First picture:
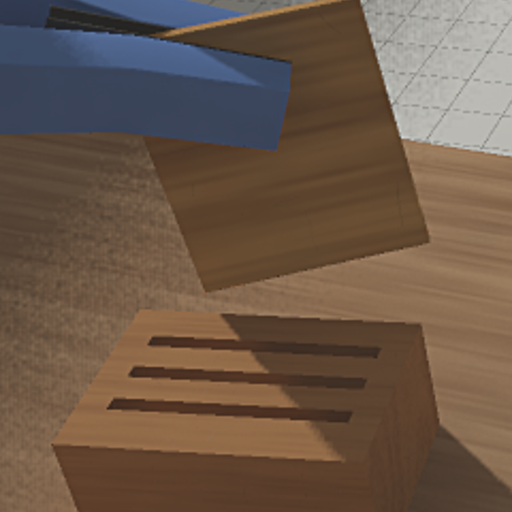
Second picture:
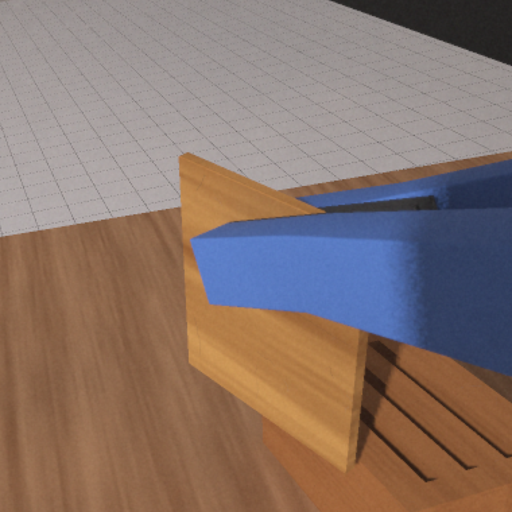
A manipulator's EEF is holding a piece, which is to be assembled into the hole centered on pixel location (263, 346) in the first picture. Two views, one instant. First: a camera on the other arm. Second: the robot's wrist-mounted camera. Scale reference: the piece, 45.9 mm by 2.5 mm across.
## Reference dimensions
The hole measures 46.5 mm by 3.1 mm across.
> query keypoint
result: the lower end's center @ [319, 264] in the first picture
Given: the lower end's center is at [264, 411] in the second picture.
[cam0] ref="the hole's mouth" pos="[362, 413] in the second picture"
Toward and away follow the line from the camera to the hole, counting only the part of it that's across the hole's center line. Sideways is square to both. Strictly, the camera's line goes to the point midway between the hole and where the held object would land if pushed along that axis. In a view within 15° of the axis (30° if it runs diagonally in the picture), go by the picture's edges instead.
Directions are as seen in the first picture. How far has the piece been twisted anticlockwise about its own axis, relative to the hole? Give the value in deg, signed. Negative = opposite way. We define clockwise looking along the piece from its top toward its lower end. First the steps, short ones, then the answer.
Across its lower end, its midline runs from [206, 290] to [430, 240]
Matched to the hole, that would run from [214, 269] to [425, 260]
So it's rolled about 18° anticlockwise
So: 18
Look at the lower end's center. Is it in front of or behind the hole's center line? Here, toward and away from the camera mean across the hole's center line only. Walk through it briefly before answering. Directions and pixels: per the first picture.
The first picture: lower end at [319, 264], hole at [263, 346]
The second picture: lower end at [264, 411], hole at [362, 413]
Let g be the gap along the axis, d the offset away from the first picture's camera, and s the offset to the right in the first picture
s ≈ 14.0 mm
In the first picture it looks 13.1 mm out along the axis: 0.78 g + 0.62 d - 0.02 s = 13.1
In the second picture it looks -1.5 mm out along the axis: 0.79 g - 0.54 d + 0.29 s = -1.5
Solving: g = 4.1 mm, d = 16.4 mm
So: Behind
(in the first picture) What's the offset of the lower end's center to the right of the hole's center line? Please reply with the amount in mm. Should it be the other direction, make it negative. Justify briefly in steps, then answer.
Lower end at [319, 264], hole at [263, 346]
Gap along the axis ≈ 4.1 mm
Pushed straight in, it lands at [322, 280]
Its miss has a component of 72.9 px to the right
Scale that way ≈ 5.2 px/mm
Offset = 72.9 / 5.2 = 14.0 mm
So: 14.0
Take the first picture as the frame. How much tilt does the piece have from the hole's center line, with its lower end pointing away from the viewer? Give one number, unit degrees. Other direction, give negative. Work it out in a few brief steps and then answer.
Lower end at [319, 264]
50 mm back along its center line: [245, 51]
If it were straight, that would be at [270, 54]
The difference has a component of 8.9 px away from the viewer
At about 2.57 px/mm, that's 8.9 / 2.57 = 3.5 mm
Its top leans asin(3.5 / 50) = 4° that way, so its lower end points toward the viewer
So: -4
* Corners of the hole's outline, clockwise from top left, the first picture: [153, 335], [381, 347], [377, 358], [146, 345]
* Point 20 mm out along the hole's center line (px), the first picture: [242, 266]
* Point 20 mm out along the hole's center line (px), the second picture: [365, 338]
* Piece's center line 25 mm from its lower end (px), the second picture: [265, 324]
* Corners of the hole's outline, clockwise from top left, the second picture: [300, 361], [312, 358], [439, 478], [425, 482]
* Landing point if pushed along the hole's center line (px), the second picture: [264, 426]
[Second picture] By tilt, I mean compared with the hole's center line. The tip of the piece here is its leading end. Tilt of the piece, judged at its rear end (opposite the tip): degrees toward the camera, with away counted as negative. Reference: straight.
6°
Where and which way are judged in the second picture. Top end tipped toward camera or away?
toward
